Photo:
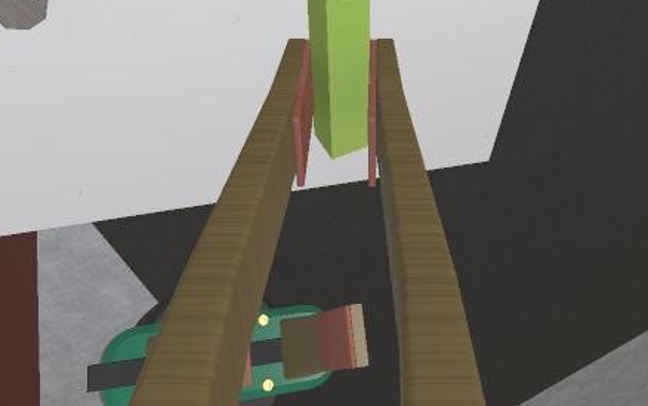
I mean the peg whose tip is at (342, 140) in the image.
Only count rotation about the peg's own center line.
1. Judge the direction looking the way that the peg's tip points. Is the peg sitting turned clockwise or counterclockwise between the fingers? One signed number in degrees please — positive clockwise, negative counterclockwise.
-28.7
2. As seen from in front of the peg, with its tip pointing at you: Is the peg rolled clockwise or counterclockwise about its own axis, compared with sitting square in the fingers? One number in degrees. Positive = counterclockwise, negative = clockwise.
-28.7
